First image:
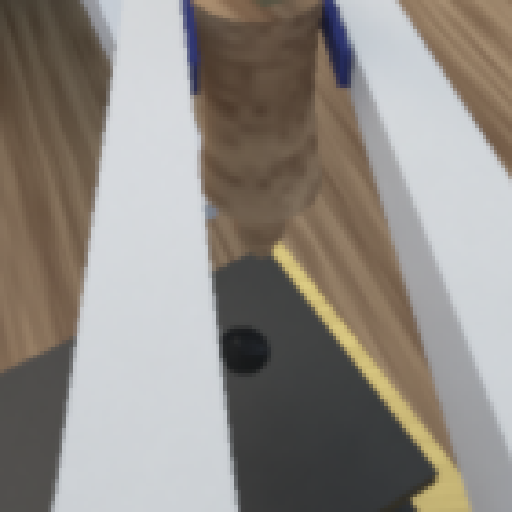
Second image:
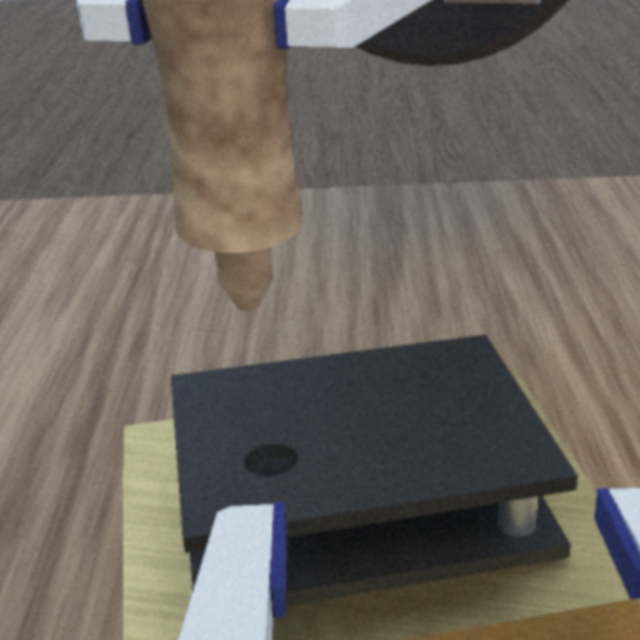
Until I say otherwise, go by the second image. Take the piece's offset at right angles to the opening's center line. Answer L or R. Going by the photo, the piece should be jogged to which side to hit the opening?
R
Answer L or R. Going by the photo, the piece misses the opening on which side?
L
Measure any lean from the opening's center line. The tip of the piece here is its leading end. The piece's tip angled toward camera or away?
away
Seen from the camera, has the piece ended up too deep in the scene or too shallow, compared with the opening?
Too deep
